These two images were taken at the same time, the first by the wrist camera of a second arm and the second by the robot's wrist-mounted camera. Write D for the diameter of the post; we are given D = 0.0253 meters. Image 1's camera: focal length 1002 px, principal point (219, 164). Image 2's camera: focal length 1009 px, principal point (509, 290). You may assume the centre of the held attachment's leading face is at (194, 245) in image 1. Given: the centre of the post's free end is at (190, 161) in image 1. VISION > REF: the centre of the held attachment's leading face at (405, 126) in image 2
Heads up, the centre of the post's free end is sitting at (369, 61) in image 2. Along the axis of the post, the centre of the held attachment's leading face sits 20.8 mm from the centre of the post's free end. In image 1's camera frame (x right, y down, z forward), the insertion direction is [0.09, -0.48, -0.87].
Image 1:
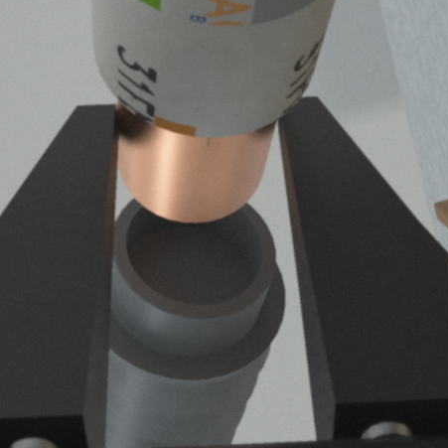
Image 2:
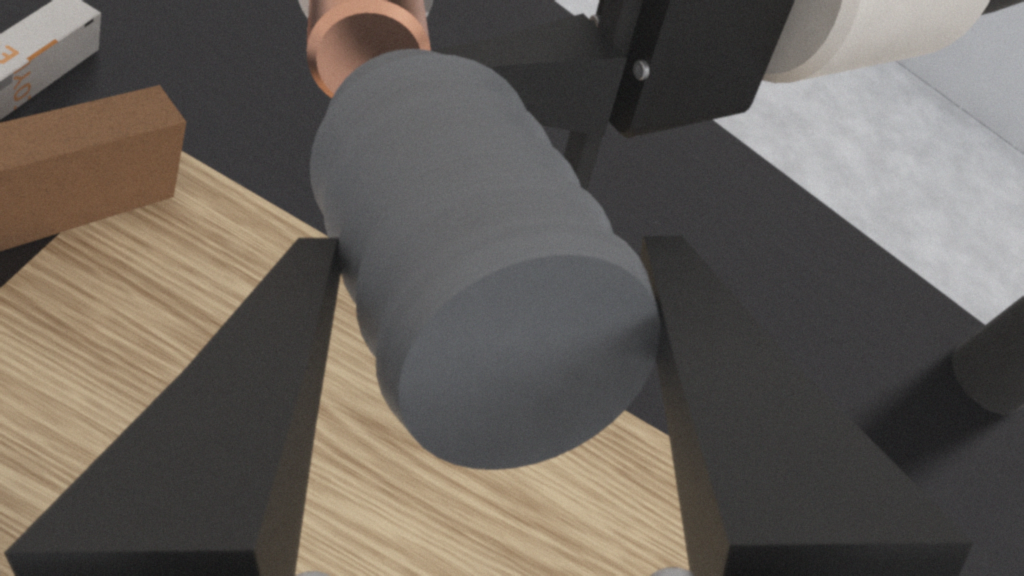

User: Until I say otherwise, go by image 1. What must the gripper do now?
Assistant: Tilt the held attachment's back end 4° to the right and 11° further from the camera, pivoting on its leading end. Shift the held attachment 2.8 mm to the left and 6.1 mm further from the camera. Then slide it straight on.
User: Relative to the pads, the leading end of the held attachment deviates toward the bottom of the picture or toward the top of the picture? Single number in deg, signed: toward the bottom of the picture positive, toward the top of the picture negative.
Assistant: -18
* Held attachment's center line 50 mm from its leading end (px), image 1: (161, 372)
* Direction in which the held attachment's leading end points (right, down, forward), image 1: [0.17, -0.63, -0.76]
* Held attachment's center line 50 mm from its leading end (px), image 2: (484, 275)
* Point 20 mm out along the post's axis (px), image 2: (372, 113)
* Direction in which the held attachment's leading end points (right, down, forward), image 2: [-0.32, -0.58, 0.75]
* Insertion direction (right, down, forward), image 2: [-0.13, -0.66, 0.74]
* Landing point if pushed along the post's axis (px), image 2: (400, 71)
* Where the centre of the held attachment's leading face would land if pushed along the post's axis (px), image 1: (202, 195)
